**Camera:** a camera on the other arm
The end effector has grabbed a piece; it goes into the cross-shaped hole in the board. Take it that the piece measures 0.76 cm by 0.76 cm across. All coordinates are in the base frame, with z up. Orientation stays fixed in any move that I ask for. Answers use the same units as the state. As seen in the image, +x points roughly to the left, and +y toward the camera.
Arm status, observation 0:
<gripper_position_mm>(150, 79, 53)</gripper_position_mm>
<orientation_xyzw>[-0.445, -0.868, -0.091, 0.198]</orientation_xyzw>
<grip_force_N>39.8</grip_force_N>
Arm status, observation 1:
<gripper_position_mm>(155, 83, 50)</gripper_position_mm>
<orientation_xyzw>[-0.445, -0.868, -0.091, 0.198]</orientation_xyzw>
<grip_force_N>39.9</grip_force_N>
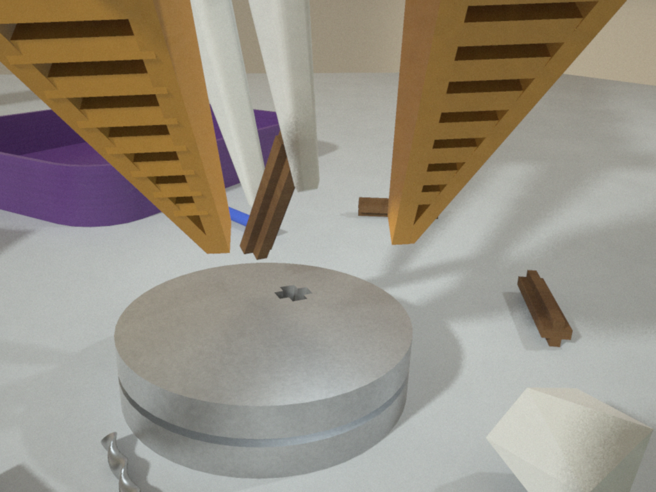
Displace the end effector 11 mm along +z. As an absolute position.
(155, 83, 61)

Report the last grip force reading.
39.9 N
